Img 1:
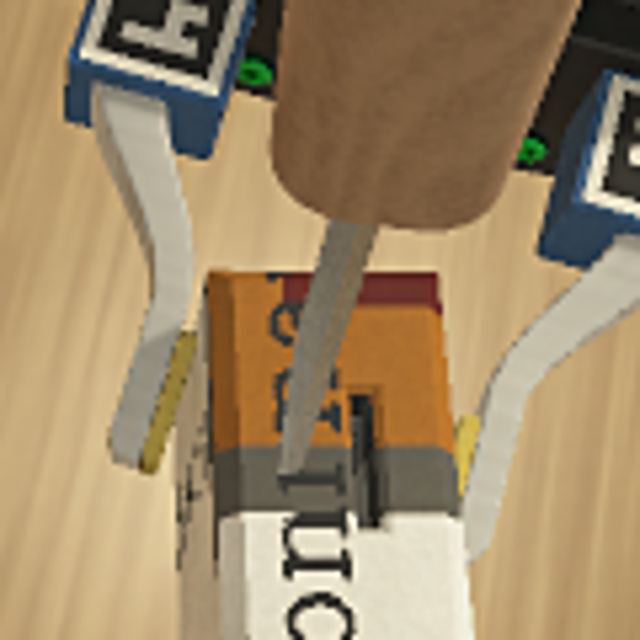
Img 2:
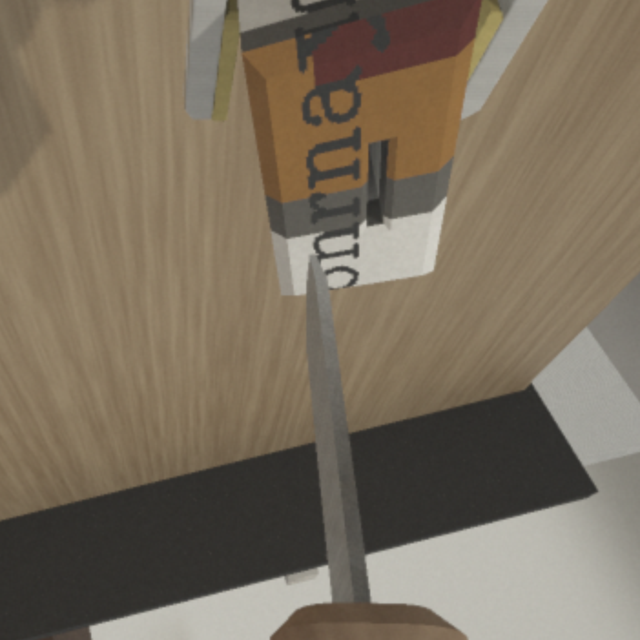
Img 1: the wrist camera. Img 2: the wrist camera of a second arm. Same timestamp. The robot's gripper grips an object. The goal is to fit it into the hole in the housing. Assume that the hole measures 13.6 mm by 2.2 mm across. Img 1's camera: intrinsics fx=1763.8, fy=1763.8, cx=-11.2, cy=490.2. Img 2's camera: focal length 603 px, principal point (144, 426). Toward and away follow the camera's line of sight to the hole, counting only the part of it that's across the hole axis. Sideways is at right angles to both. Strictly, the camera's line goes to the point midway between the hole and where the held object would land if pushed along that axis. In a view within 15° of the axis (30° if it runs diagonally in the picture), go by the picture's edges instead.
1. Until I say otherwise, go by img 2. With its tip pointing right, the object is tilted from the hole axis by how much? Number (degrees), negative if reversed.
0

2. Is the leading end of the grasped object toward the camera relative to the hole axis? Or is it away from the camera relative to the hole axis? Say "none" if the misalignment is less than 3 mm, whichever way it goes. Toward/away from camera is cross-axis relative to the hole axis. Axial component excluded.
none

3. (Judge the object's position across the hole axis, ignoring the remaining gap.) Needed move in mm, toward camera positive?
2 mm

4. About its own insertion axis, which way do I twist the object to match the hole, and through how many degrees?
Counterclockwise, through 8 degrees.

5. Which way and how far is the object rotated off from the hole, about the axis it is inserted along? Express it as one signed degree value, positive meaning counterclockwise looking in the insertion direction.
-8°

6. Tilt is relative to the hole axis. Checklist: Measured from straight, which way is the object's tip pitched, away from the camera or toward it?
The tip is pitched 6° away from the camera.

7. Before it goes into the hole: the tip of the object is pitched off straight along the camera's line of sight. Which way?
Away from the lens

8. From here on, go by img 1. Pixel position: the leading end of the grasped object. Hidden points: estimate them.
(284, 449)

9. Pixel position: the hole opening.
(366, 458)

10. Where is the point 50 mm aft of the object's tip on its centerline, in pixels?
(403, 52)

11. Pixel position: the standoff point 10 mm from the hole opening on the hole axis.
(389, 412)

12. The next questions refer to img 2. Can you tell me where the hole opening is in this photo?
(377, 191)

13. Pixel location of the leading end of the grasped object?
(310, 268)

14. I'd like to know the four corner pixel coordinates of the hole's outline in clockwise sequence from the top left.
(369, 148), (390, 143), (384, 228), (367, 231)

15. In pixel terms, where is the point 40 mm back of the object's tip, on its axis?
(347, 582)

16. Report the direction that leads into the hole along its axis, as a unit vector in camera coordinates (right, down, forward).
[0.03, -0.90, 0.43]

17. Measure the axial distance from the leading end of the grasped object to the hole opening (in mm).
8 mm

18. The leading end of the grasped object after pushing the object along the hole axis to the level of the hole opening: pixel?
(304, 221)

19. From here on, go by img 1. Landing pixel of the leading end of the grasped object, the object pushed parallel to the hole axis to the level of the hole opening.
(270, 484)
